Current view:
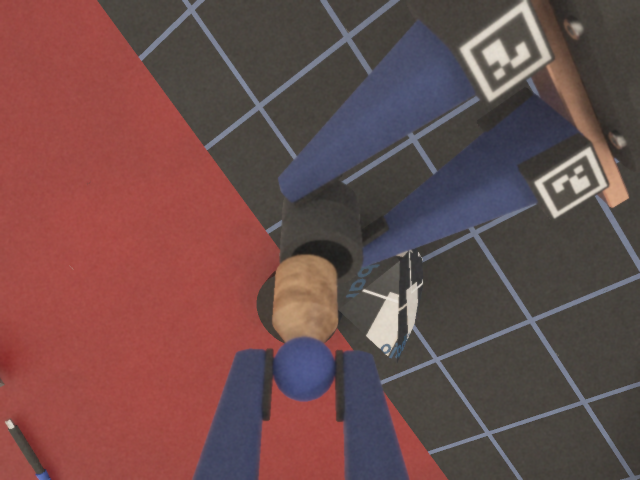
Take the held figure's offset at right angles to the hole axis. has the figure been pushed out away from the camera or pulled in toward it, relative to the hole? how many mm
pushed out away from the camera, 4.9 mm
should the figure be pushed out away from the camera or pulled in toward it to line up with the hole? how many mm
pulled in toward the camera, 4.9 mm
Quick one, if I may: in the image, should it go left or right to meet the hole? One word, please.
right
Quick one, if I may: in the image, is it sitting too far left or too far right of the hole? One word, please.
left
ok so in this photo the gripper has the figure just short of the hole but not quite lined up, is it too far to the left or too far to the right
too far to the left
